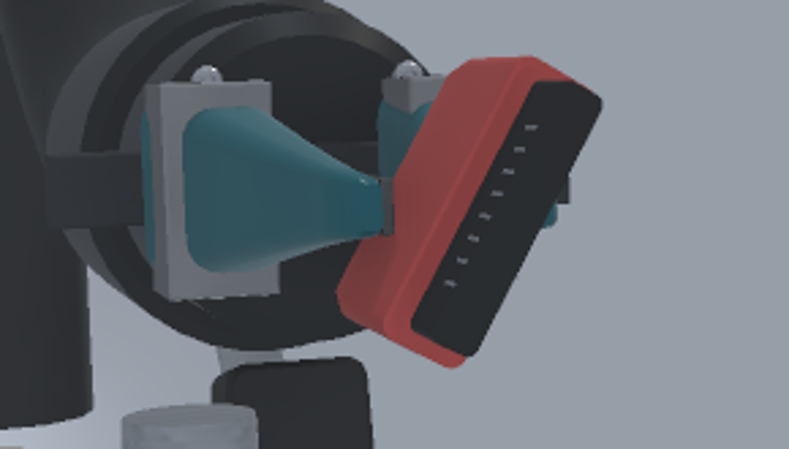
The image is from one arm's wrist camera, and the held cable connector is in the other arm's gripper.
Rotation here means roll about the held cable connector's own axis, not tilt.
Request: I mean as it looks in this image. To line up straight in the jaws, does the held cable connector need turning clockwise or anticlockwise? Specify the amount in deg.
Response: 30° anticlockwise

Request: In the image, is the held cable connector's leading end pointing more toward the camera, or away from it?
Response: Toward

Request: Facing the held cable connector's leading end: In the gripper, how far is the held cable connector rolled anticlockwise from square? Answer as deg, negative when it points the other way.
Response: -30

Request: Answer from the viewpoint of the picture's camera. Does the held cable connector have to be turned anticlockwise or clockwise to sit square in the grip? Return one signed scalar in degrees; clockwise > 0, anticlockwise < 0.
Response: -30

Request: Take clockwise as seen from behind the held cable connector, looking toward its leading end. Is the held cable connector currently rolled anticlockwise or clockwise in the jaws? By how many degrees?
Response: 30° anticlockwise
